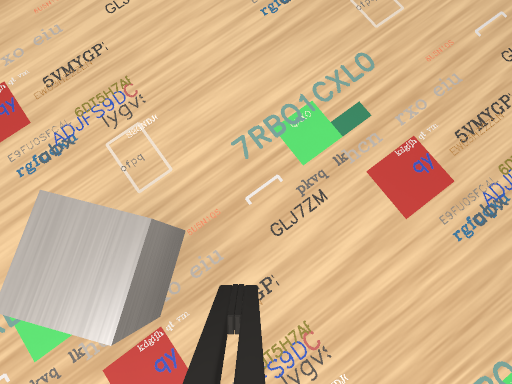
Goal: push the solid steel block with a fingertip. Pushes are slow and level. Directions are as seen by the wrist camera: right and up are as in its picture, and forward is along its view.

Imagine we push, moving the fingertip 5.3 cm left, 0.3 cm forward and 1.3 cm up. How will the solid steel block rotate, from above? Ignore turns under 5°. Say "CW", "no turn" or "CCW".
no turn

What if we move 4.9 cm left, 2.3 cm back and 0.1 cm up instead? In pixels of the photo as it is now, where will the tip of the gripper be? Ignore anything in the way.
[106, 307]
